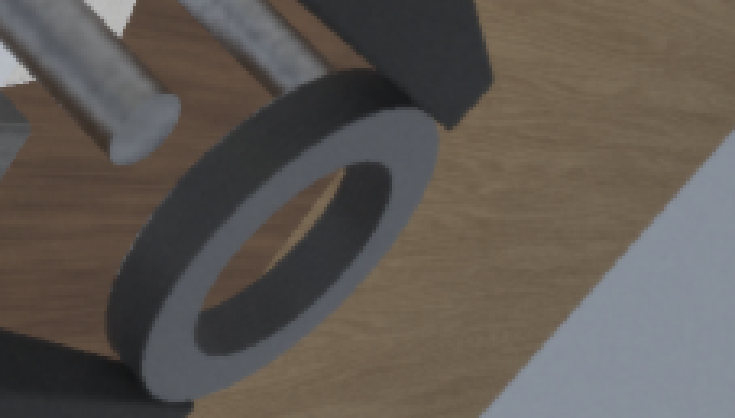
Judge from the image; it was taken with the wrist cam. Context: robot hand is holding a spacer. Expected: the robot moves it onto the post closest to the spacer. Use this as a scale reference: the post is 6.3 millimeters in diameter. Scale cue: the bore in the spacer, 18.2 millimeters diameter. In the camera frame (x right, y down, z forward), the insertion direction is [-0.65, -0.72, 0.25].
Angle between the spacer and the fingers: 90.0 degrees
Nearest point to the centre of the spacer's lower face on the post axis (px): (222, 211)
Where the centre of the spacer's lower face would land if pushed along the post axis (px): (179, 142)
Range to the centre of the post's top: 11.8 cm
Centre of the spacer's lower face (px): (254, 220)
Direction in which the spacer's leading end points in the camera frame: [-0.65, -0.72, 0.25]
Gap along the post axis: 8.3 mm
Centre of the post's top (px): (145, 130)
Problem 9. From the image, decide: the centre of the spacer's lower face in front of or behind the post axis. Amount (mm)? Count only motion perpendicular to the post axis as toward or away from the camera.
5.0 mm behind
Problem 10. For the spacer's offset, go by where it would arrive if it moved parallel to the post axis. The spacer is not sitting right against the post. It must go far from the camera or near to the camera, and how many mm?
Near to the camera, by 5.0 mm.
